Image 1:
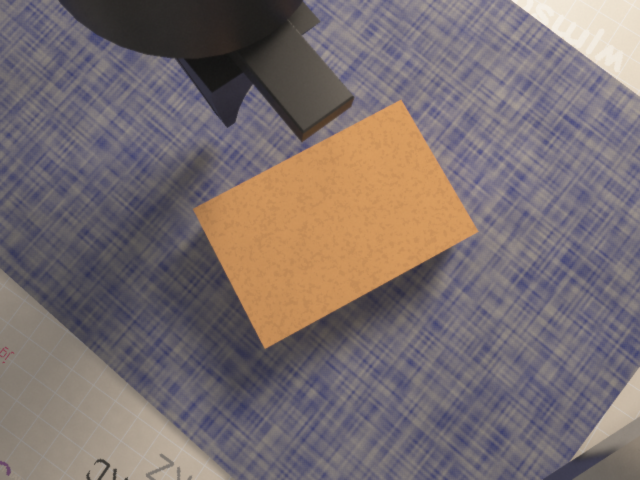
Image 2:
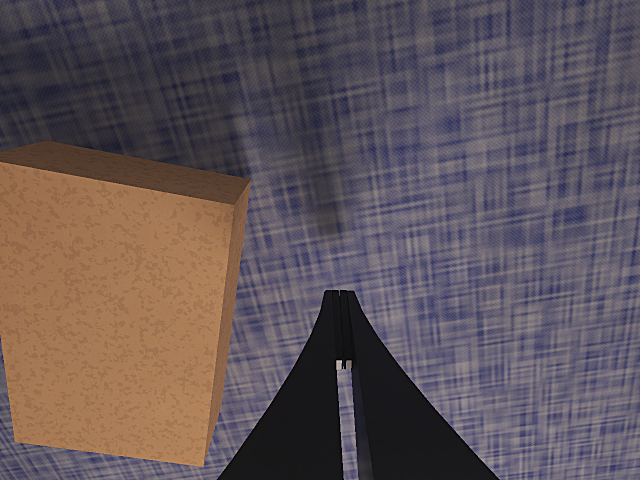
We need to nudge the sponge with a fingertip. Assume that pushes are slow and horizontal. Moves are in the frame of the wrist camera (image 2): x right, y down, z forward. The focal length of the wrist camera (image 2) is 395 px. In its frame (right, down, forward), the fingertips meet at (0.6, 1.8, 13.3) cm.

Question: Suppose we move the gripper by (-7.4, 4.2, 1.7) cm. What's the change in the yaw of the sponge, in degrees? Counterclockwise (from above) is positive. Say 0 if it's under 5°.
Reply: -29
